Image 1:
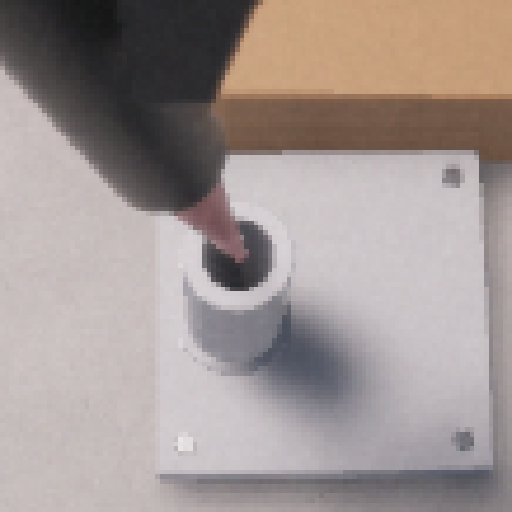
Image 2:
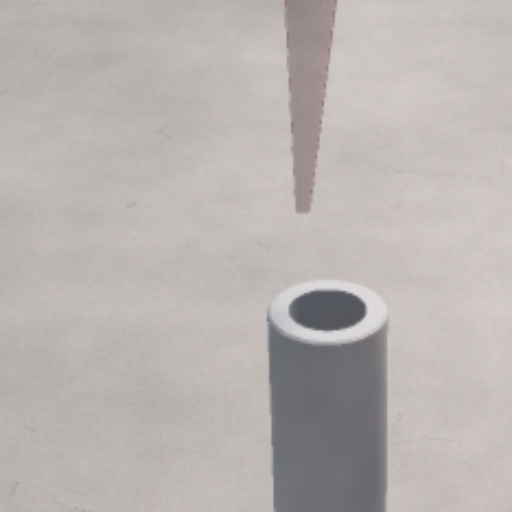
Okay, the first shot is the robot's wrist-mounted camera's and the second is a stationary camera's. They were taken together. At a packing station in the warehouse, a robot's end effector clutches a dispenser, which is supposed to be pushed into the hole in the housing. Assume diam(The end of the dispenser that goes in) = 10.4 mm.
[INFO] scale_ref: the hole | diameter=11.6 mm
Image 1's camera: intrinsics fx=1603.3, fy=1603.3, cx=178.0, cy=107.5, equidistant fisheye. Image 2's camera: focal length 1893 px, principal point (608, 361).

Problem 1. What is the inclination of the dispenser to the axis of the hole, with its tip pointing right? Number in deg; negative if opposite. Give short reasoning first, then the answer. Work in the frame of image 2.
Tip at (302, 211)
20 mm back along its center line: (307, 76)
If it were straight, that would be at (300, 85)
The difference has a component of 7.8 px right
At about 7.27 px/mm, that's 7.8 / 7.27 = 1.1 mm
Its upper end leans asin(1.1 / 20) = 3° that way, so its tip points left
So: -3
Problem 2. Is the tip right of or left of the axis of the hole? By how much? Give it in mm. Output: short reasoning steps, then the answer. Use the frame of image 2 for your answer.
Tip at (302, 211), hole at (327, 309)
Gap along the axis ≈ 16.3 mm
Pushed straight in, it lands at (304, 306)
Its miss has a component of 22.8 px left
Scale that way ≈ 6.79 px/mm
Offset = 22.8 / 6.79 = 3.4 mm
So: left, 3.4 mm
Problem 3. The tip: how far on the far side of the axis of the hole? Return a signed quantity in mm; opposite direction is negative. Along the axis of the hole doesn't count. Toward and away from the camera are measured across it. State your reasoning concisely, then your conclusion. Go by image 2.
Image 2: tip at (302, 211), hole at (327, 309)
Image 1: tip at (239, 254), hole at (238, 254)
Let g be the gap along the axis, d the offset away from image 2's camera, and s the offset to the right in image 2
s ≈ -3.4 mm
In image 2 it looks 14.3 mm out along the axis: 0.84 g + 0.54 d = 14.3
In image 1 it looks 0.1 mm across the axis (right is positive): -0.94 d - 0.34 s = 0.1
Solving: g = 16.3 mm, d = 1.1 mm
So: 1.1
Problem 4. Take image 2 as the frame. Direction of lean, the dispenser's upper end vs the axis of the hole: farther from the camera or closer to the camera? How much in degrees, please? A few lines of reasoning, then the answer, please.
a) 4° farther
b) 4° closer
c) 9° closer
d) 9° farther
If it were straight, the dispenser would be seen about 61° from end-on
It's seen about 70° from end-on
Its upper end leans 70 - 61 = 9° farther from the camera, so its tip points closer to the camera
So: d
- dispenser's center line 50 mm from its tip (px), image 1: (168, 157)
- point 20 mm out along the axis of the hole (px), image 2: (326, 191)
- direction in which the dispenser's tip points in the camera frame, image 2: [-0.10, 0.91, 0.40]
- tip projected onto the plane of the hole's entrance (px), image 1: (237, 277)
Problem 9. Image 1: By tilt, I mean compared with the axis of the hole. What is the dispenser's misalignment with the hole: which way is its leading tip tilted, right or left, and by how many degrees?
Right, 10 degrees
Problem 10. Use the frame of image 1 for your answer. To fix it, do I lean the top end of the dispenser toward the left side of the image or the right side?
Right side
